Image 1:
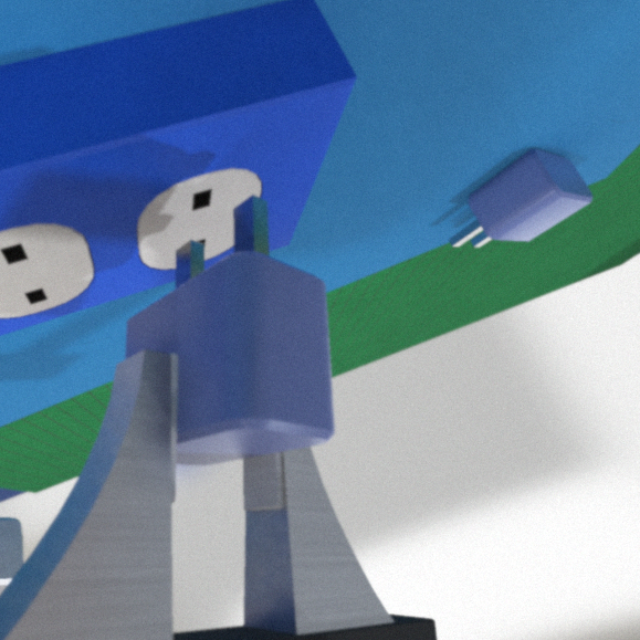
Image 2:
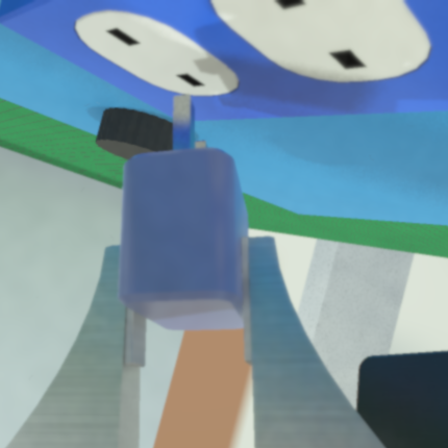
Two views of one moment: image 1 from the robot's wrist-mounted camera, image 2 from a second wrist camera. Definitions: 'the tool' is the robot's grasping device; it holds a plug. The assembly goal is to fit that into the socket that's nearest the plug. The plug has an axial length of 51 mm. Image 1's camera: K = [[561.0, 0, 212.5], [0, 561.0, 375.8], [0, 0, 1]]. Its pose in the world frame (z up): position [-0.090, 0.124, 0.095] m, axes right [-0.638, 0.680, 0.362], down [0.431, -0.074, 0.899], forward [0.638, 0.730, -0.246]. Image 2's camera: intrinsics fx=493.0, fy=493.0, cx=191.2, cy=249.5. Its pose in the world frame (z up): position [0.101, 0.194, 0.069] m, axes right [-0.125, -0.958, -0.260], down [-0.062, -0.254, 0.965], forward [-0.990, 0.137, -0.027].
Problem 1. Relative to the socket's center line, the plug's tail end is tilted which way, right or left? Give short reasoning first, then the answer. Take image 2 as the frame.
Tip at (193, 125)
50 mm back along its center line: (193, 314)
If it were straight, that would be at (143, 309)
The difference has a component of 43.9 px right
At about 4.04 px/mm, that's 43.9 / 4.04 = 10.9 mm
Its tail end leans asin(10.9 / 50) = 13° that way, so its tip points left
=> right
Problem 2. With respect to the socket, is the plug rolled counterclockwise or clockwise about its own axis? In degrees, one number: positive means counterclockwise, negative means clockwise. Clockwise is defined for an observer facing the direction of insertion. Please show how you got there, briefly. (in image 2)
Across its tip, its midline runs from (185, 125) to (200, 124)
Matched to the socket, that would run from (187, 127) to (198, 122)
So it's rolled about 33° clockwise
=> -33
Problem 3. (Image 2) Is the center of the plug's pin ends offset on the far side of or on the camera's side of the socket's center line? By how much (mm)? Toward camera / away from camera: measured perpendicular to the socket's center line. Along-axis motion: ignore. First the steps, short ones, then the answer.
Image 2: tip at (193, 125), socket at (159, 60)
Image 1: tip at (218, 225), socket at (199, 225)
Let g be the gap along the axis, d the offset away from image 2's camera, and s the offset to the right in image 2
s ≈ 12.5 mm
In image 2 it looks 12.6 mm out along the axis: 0.93 g + 0.36 d - 0.02 s = 12.6
In image 1 it looks 3.9 mm across the axis (right is positive): 0.93 d - 0.37 s = 3.9
Solving: g = 10.3 mm, d = 9.2 mm
=> far side, 9.2 mm
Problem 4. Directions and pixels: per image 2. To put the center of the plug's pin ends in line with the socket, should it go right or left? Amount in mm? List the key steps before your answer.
Tip at (193, 125), socket at (159, 60)
Gap along the axis ≈ 10.2 mm
Pushed straight in, it lands at (203, 87)
Its miss has a component of 49.7 px right
Scale that way ≈ 3.99 px/mm
Offset = 49.7 / 3.99 = 12.5 mm
=> left, 12.5 mm
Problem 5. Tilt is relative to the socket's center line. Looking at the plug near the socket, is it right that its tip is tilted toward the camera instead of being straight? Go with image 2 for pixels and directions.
No
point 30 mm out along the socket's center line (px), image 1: (243, 328)
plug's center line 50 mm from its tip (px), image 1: (218, 446)
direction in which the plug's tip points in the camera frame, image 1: [0.00, -0.96, 0.29]
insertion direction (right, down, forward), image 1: [-0.36, -0.90, 0.25]
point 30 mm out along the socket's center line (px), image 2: (126, 179)
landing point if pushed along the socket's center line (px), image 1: (201, 188)
